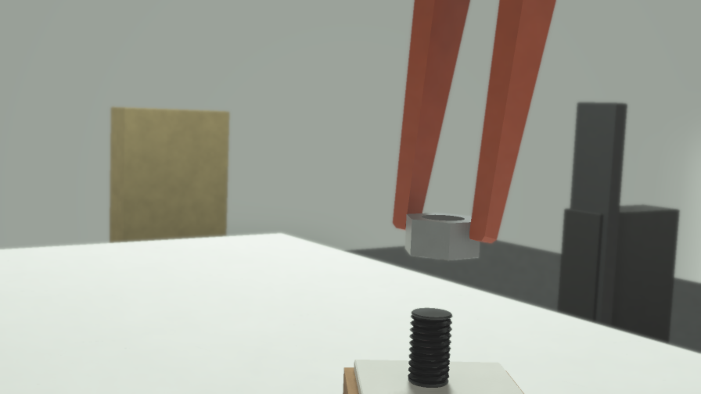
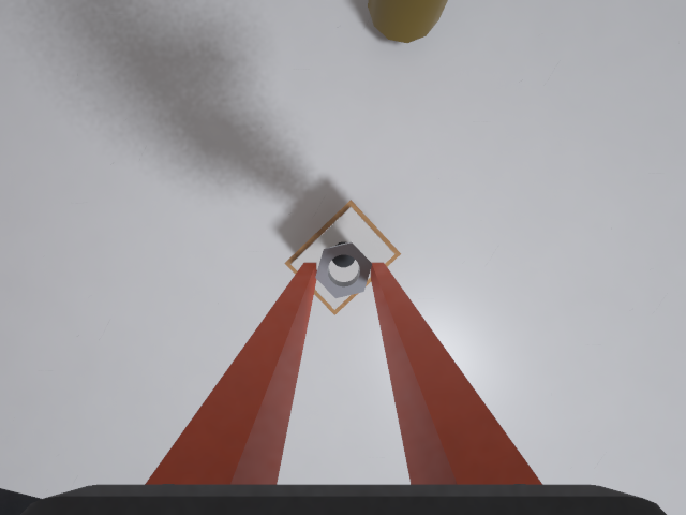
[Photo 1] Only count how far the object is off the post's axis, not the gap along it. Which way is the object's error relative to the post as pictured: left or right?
Right
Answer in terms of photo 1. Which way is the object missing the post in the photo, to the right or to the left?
It's missing it to the right.
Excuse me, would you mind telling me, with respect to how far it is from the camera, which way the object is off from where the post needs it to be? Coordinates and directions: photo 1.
Too far from the camera
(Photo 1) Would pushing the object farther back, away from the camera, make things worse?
Yes
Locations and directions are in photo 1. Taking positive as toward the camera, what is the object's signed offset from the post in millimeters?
-4 mm
